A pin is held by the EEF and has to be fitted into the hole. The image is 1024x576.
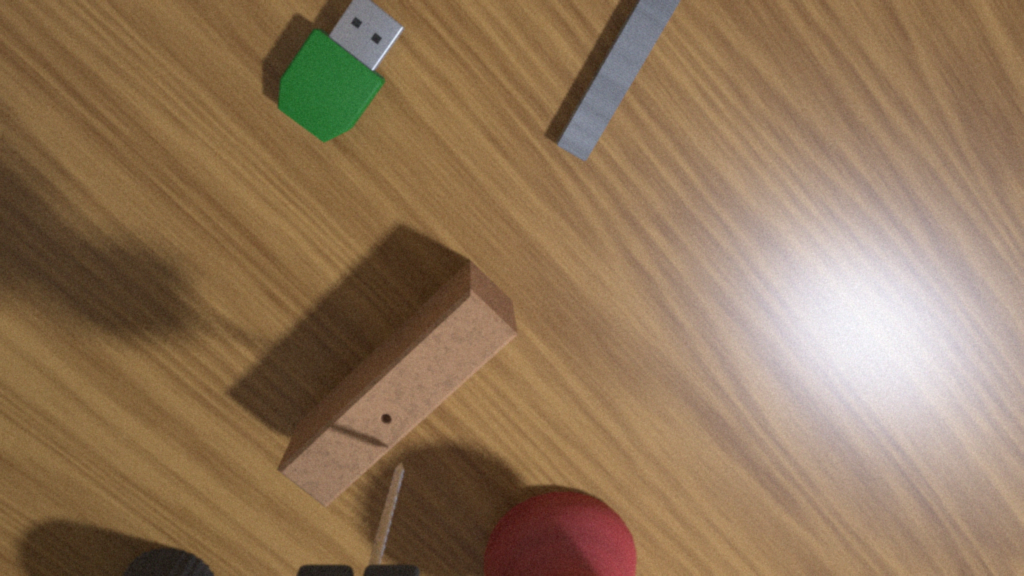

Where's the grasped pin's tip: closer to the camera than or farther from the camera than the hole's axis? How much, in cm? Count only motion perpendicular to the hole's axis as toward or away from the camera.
farther, 0.83 cm
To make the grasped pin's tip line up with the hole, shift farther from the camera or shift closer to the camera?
closer
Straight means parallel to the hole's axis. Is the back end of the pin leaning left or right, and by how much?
Left, 3°
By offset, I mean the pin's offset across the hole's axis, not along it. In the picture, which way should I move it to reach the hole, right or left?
left
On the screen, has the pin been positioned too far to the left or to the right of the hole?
It has been positioned too far to the right.
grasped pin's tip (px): (401, 462)
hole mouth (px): (385, 419)
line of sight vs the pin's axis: 34°
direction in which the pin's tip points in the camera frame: [0.00, -0.32, 0.95]
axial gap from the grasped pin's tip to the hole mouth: 0.43 cm
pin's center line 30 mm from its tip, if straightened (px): (386, 548)
